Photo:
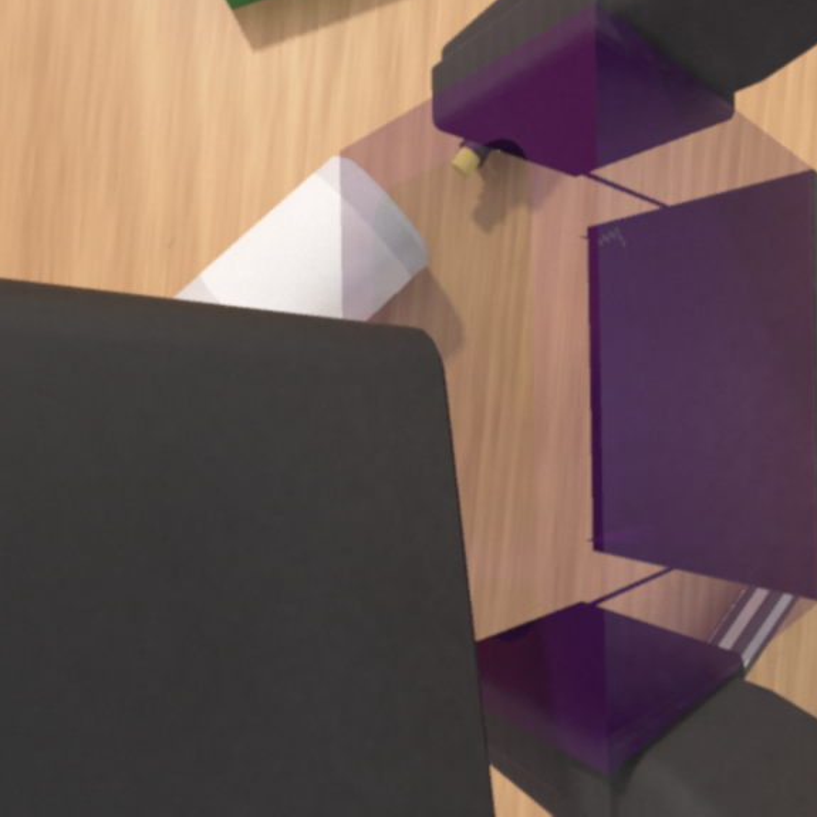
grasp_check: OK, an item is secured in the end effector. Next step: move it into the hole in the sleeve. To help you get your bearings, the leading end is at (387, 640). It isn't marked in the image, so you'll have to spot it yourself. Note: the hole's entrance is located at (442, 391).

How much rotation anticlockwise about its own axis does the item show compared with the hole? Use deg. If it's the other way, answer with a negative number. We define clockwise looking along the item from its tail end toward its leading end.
11
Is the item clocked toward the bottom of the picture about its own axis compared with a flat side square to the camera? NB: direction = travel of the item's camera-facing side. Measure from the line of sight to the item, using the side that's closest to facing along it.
yes
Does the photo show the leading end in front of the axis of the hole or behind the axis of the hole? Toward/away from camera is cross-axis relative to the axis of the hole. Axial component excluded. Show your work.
Leading end at (387, 640), hole at (442, 391)
Gap along the axis ≈ 11.0 mm
Pushed straight in, it lands at (510, 595)
Its miss has a component of 35.5 px toward the viewer
Scale that way ≈ 7.84 px/mm
Offset = 35.5 / 7.84 = 4.5 mm
Answer: in front
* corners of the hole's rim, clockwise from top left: (371, 195), (529, 124), (538, 655), (377, 589)
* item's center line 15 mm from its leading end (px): (102, 734)
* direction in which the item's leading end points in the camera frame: [0.69, 0.02, 0.72]
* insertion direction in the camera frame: [0.69, -0.01, 0.73]
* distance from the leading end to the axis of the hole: 17.9 mm
